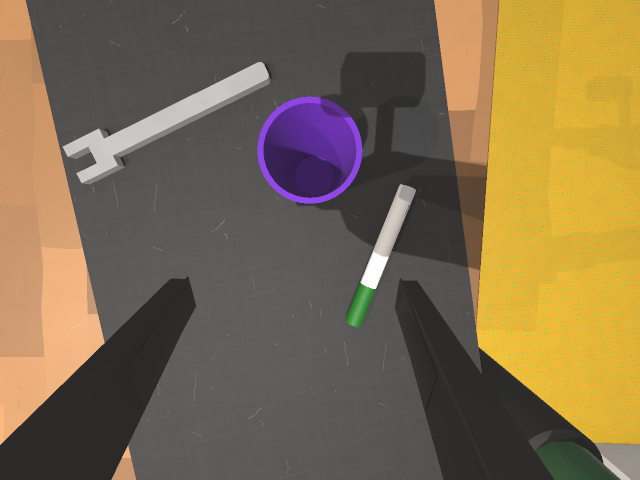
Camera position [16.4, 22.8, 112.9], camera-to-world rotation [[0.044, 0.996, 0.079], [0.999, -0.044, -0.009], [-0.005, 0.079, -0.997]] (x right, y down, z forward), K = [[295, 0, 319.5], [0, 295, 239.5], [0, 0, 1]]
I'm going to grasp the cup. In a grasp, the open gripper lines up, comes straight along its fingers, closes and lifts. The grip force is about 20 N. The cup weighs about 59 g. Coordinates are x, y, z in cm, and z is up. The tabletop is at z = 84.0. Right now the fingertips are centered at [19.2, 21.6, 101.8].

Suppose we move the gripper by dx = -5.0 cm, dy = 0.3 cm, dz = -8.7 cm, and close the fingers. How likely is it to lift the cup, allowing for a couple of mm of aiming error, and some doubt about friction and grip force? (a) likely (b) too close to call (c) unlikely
b
